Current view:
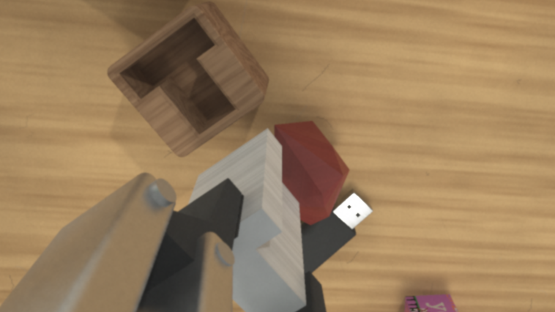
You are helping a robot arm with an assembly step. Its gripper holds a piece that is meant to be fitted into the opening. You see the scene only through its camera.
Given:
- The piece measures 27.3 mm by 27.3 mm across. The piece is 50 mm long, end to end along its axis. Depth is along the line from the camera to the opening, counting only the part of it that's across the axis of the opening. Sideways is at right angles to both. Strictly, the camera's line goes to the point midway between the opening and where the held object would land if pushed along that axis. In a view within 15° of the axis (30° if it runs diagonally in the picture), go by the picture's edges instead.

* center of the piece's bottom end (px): (259, 183)
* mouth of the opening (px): (187, 85)
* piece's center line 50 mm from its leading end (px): (250, 280)
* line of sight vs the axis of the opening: 17 deg
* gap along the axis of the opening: 8.1 mm
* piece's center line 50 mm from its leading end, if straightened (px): (243, 271)
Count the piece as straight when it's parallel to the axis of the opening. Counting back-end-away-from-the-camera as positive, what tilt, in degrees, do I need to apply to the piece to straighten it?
-2 degrees
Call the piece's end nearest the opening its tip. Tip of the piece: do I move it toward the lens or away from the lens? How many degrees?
Away from the lens, 2°
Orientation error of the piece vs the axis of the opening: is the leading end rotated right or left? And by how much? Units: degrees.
left, 3 deg
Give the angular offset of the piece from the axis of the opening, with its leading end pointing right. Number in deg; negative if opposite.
-3
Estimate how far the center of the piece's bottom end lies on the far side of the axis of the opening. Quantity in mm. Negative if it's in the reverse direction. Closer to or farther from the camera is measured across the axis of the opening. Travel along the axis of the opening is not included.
17.7
